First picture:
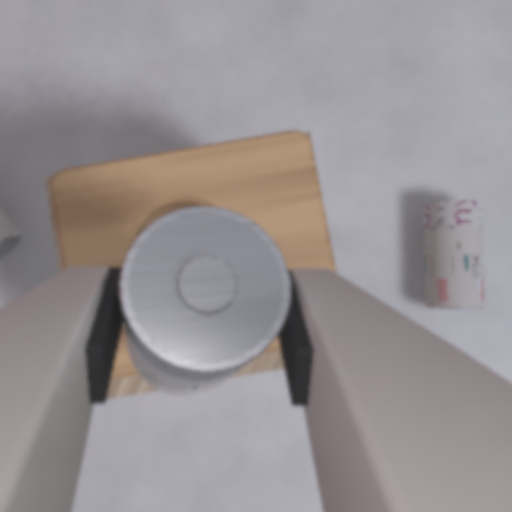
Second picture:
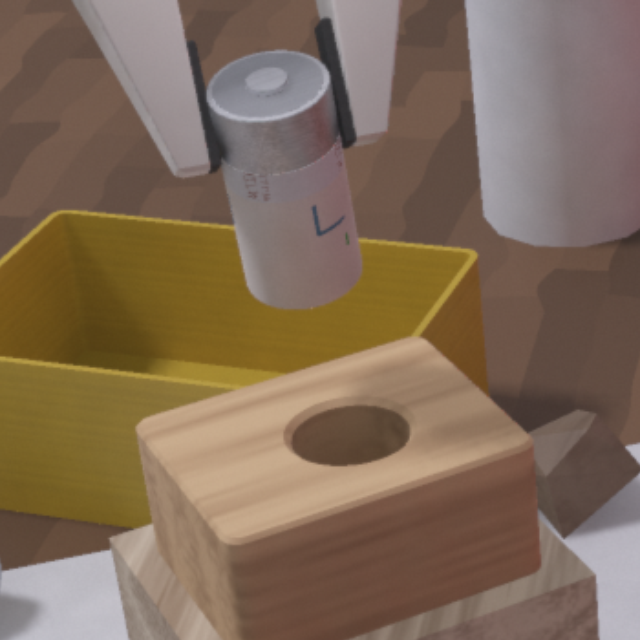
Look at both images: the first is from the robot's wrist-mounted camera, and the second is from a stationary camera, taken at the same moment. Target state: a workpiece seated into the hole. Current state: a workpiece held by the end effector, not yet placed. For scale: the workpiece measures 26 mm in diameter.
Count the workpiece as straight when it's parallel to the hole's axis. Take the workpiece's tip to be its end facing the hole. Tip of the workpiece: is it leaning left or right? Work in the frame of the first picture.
Left.

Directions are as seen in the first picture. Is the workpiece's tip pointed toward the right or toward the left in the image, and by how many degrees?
Toward the left, 5°

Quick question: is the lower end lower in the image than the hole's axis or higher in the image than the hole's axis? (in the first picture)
lower

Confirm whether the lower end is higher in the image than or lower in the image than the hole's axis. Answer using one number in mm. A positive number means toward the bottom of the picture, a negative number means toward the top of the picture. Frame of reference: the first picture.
24.3

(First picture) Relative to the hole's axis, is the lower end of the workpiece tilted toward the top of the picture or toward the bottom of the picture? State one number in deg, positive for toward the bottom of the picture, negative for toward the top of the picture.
10

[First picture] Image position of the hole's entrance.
[182, 248]

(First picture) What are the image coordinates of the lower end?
[184, 338]

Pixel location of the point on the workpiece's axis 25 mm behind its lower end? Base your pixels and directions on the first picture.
[193, 317]

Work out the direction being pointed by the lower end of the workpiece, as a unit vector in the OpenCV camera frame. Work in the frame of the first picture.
[-0.09, 0.24, 0.97]

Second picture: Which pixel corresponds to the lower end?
[304, 273]

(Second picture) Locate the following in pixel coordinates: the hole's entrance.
[350, 430]

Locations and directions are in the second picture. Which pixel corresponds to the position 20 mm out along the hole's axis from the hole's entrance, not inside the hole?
[340, 351]

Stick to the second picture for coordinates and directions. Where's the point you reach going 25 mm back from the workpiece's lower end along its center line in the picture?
[286, 182]

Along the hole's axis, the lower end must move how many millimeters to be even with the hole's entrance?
27.6 mm

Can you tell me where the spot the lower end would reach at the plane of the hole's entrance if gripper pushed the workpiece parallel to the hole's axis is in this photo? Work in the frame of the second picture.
[318, 380]

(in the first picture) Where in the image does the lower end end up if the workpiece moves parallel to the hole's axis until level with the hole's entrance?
[186, 337]

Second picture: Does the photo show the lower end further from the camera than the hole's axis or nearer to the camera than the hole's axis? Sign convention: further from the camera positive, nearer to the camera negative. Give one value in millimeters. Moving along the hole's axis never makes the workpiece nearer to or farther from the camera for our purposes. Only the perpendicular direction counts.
23.6

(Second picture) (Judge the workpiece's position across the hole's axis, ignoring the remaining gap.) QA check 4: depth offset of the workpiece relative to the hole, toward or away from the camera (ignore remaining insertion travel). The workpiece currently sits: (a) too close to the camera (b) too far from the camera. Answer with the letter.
b

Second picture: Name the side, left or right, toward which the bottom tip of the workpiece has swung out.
right

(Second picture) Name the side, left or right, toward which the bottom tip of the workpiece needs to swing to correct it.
left
